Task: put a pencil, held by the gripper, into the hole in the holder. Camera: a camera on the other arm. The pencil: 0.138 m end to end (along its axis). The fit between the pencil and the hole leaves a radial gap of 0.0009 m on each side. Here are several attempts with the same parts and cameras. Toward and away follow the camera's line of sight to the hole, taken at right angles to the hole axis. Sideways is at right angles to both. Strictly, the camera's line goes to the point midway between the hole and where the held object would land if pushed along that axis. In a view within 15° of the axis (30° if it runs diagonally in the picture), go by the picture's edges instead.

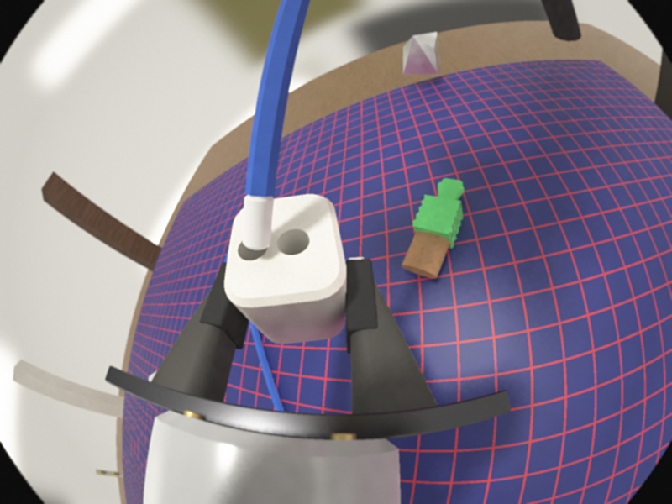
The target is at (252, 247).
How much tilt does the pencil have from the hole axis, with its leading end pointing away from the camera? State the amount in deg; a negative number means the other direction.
-24

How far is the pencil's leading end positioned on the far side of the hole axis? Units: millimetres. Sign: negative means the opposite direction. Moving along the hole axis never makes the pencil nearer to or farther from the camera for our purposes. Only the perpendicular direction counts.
-2.6

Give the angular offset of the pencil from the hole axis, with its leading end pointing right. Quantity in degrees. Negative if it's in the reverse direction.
-26
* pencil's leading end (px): (256, 246)
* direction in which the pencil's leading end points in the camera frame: [-0.15, 0.92, 0.35]
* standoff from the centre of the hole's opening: 2.6 mm

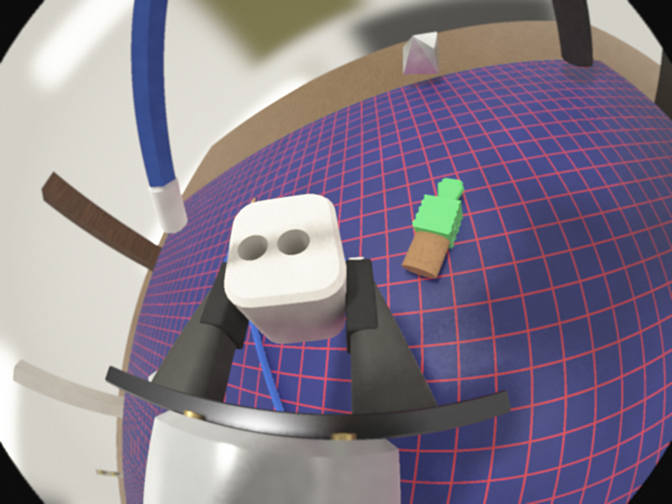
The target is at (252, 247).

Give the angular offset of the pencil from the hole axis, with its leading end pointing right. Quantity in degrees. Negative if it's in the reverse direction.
-15
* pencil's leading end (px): (175, 226)
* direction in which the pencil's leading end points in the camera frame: [-0.17, 0.70, 0.69]
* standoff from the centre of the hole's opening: 13.8 mm

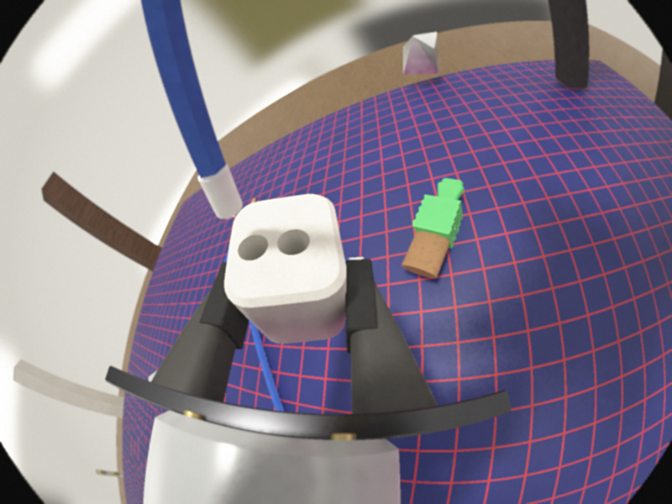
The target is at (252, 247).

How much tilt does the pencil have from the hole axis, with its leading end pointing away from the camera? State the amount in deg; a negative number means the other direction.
0

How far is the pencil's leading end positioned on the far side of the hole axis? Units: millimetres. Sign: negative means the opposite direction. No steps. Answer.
5.0

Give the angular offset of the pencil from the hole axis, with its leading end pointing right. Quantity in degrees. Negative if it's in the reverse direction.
0
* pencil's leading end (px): (230, 211)
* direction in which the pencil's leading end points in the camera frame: [0.03, 0.59, 0.81]
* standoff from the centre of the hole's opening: 11.2 mm
